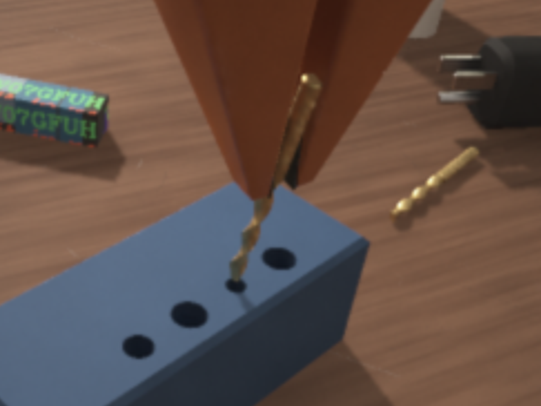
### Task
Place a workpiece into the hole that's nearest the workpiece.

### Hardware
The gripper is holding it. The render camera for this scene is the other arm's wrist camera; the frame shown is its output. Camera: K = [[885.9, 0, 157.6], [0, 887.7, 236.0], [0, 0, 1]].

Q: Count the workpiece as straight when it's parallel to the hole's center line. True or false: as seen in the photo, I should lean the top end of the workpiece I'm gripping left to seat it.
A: True

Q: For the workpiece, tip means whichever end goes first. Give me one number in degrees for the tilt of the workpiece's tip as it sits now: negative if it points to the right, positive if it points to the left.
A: +9°

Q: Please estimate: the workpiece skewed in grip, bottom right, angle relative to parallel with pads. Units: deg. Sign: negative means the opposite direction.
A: -7

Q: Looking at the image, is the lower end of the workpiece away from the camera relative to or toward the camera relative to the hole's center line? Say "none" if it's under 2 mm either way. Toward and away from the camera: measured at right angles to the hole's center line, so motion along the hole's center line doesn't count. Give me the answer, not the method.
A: none

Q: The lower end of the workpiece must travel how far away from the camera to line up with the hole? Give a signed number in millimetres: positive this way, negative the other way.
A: -0.9

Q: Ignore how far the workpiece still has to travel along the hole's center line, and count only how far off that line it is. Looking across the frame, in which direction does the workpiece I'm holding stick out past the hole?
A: To the left.

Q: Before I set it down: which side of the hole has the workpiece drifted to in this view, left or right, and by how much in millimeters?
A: Left, 0.9 millimeters

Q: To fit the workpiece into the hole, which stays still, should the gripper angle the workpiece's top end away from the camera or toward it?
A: Angle the top end 7 degrees away from the camera.

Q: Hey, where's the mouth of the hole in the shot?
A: (236, 285)

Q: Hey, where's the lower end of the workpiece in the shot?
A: (234, 274)

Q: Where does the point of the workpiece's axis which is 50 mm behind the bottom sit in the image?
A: (300, 112)

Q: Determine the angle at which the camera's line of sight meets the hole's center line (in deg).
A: 48°

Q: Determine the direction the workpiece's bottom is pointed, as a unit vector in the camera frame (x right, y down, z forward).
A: [-0.20, 0.66, 0.72]

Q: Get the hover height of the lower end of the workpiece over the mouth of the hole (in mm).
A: 2.4 mm

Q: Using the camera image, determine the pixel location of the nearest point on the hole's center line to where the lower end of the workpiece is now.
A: (237, 277)

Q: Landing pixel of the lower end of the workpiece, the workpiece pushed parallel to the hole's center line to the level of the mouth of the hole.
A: (232, 282)

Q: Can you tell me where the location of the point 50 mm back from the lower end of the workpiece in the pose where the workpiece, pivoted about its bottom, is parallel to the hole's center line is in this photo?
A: (264, 88)
